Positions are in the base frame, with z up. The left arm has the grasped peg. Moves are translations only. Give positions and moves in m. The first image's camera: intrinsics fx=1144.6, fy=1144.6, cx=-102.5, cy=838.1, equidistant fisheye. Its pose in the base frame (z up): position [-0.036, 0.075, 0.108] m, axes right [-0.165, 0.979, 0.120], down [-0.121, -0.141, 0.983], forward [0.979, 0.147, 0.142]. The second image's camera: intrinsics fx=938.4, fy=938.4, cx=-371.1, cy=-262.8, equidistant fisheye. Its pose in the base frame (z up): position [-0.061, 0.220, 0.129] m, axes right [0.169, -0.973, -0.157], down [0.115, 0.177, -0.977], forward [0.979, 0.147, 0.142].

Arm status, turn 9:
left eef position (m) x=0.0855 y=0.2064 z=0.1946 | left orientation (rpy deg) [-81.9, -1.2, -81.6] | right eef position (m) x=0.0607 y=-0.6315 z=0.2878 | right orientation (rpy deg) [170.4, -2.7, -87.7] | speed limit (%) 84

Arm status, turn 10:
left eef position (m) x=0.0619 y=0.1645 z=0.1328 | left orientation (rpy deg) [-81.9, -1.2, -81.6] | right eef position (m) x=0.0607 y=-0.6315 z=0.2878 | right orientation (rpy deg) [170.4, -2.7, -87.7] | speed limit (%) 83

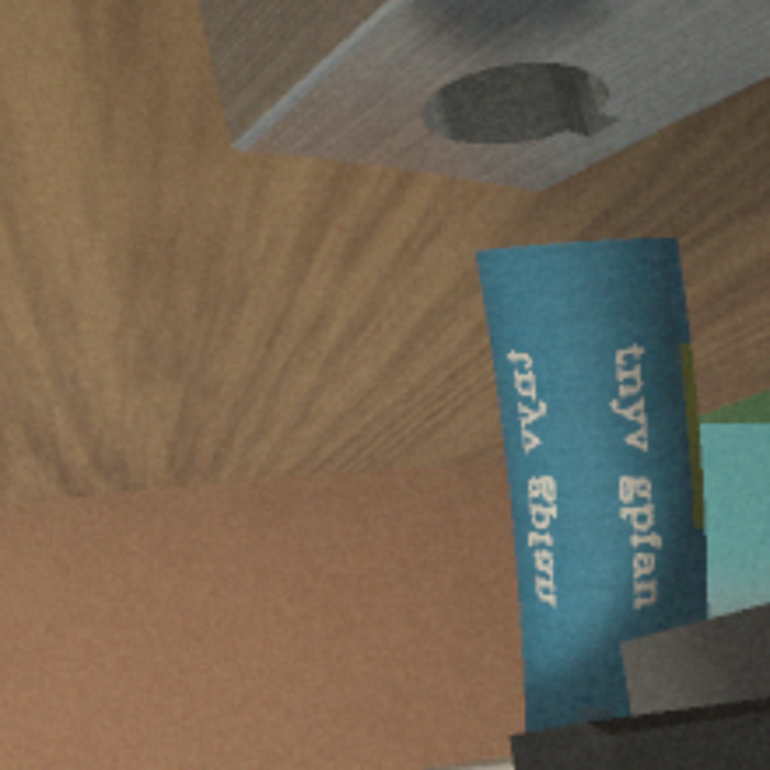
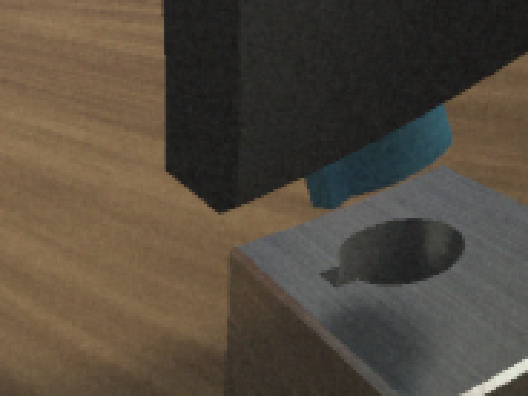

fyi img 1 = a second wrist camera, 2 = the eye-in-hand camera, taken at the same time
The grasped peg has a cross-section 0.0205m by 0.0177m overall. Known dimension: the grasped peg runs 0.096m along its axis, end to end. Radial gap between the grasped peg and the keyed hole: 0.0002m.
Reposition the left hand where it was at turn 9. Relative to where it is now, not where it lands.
x=0.0236 y=0.0419 z=0.0618
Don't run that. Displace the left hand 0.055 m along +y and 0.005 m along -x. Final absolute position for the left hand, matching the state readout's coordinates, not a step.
x=0.0569 y=0.2195 z=0.1328
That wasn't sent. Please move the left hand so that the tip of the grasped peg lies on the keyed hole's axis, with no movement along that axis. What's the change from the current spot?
x=-0.0001 y=-0.0025 z=0.0000
